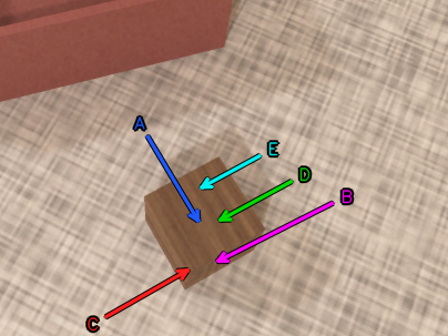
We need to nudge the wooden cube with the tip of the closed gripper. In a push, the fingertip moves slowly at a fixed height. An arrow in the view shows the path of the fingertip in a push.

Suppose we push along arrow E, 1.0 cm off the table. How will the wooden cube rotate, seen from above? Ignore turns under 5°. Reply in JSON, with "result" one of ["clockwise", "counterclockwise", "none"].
{"result": "counterclockwise"}
